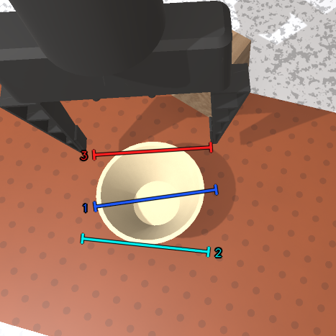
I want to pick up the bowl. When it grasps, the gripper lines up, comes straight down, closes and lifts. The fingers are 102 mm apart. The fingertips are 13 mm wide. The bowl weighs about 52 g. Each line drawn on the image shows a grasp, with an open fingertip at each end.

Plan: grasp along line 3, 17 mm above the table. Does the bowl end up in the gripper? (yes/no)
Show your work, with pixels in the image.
Open fingertips: [94, 154] and [210, 147]
Way in: clear.
The fingers overlap it by 21 mm from their tips.
They meet a corner or a slope.
That's too steep for friction to hold.
Answer: no
